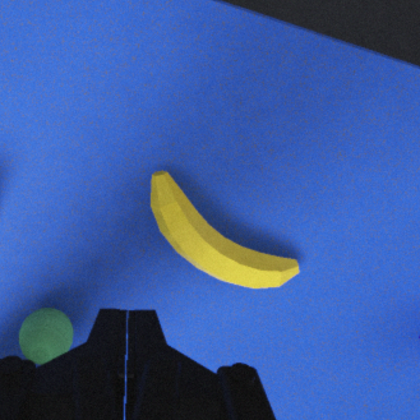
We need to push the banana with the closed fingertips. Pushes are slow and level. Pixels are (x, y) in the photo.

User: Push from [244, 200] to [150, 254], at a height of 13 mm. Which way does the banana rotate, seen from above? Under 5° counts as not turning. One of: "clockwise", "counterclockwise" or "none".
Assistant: counterclockwise
